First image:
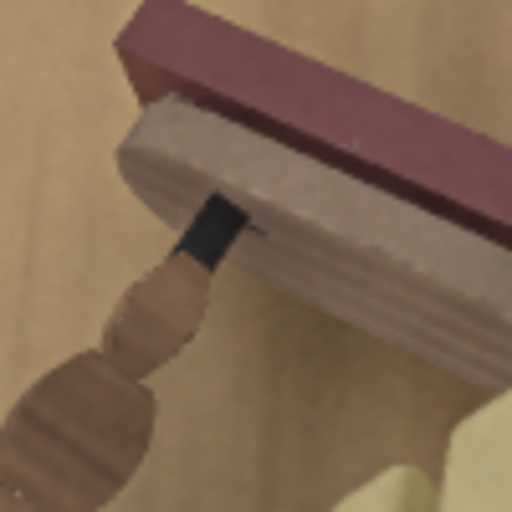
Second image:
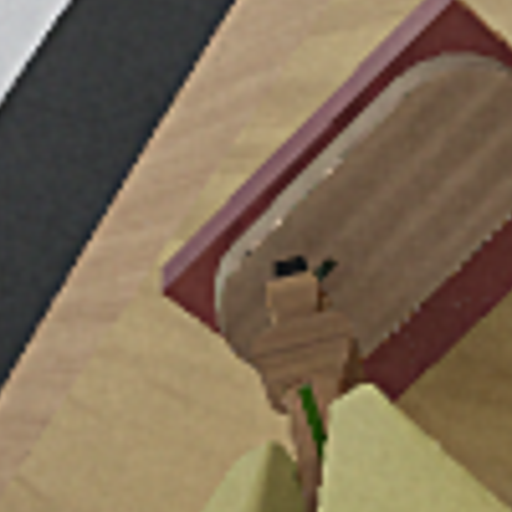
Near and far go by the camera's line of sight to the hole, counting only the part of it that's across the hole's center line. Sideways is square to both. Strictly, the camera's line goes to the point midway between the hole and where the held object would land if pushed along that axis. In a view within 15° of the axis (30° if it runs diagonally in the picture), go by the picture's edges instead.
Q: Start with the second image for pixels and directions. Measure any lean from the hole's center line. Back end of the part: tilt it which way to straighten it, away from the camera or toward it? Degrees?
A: Away from the camera, 3°

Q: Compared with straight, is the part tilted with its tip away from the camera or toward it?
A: It's tilted with its tip away from the camera.

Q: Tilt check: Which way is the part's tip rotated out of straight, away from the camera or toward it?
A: The tip is rotated 3° away from the camera.

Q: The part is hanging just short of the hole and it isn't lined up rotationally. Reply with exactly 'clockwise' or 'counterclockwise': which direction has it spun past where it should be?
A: clockwise

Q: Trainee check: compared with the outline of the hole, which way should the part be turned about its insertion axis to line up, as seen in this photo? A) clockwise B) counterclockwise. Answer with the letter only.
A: B

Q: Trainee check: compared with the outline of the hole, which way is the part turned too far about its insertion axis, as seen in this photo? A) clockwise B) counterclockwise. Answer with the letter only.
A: A

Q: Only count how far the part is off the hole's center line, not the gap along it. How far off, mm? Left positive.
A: 3.4 mm

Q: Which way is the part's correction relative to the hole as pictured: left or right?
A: Right

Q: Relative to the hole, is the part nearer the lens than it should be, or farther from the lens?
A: Nearer
